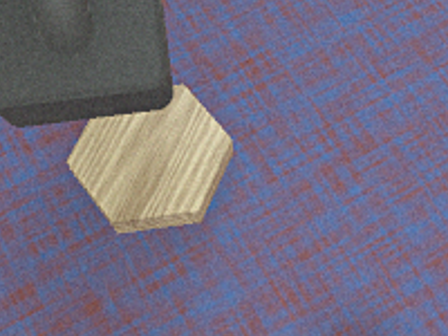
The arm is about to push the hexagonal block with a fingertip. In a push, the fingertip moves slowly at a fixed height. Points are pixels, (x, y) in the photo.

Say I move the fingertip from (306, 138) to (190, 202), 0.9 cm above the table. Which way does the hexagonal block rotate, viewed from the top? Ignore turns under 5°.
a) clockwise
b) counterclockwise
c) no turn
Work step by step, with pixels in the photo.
In the photo, it goes mostly left.
The center of mass is at (151, 157).
The push's line passes below the center of mass.
Pushing left, below the center of mass, turns it clockwise.
Answer: a
